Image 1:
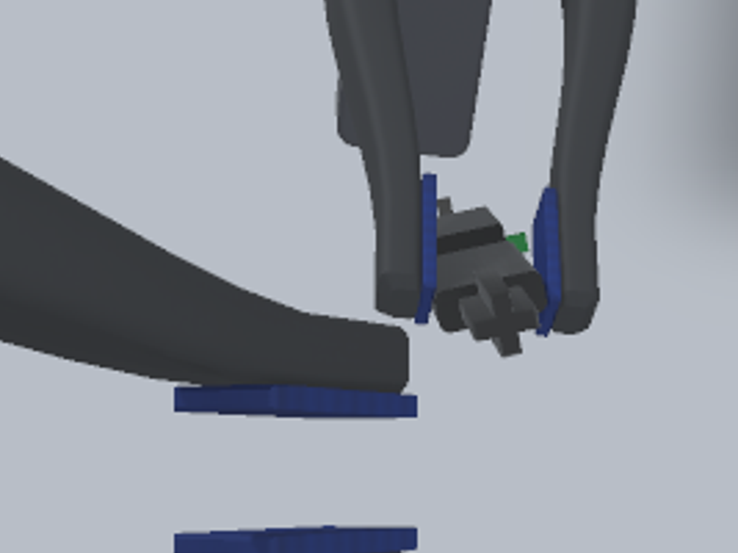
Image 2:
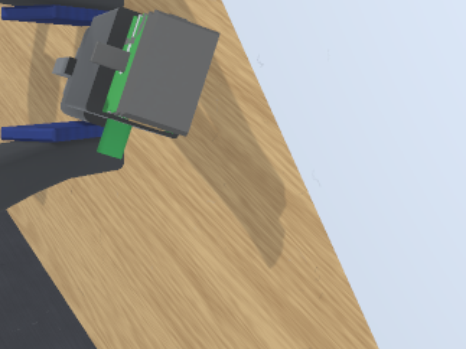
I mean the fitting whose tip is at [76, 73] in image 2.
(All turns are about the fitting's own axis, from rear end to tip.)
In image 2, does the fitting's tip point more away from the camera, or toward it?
away
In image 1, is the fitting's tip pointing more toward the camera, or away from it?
toward
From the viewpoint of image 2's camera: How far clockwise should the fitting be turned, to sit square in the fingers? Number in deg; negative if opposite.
-19
